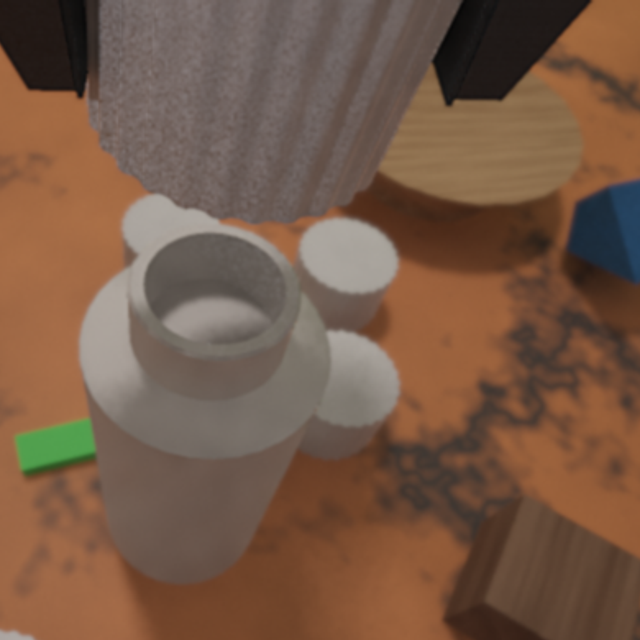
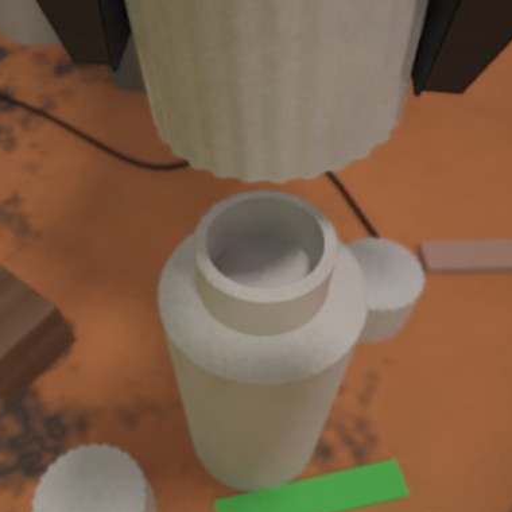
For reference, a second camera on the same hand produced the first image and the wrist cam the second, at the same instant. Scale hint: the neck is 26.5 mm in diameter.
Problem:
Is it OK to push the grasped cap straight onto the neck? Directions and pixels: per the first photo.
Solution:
No. Swing the grasped cap's upper end 3.9° left, pivoting on its bottom. Then slide it straight on.
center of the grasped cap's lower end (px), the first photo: [238, 113]
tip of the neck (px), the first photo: [215, 285]
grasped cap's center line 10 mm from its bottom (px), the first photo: [258, 21]
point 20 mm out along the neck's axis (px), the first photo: [231, 179]
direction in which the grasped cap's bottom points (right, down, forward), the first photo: [-0.14, 0.48, 0.86]
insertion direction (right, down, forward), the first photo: [-0.07, 0.50, 0.86]
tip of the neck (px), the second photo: [264, 240]
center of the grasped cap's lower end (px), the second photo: [275, 97]
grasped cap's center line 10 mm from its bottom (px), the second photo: [274, 19]
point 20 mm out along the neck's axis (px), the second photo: [269, 151]
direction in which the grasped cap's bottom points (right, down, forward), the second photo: [0.11, 0.53, 0.84]
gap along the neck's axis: 29 mm
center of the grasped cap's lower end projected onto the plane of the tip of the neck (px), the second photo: [266, 240]
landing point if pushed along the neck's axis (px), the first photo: [213, 284]
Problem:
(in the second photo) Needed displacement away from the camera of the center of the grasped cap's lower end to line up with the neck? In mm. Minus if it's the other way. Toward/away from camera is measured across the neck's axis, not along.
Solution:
0
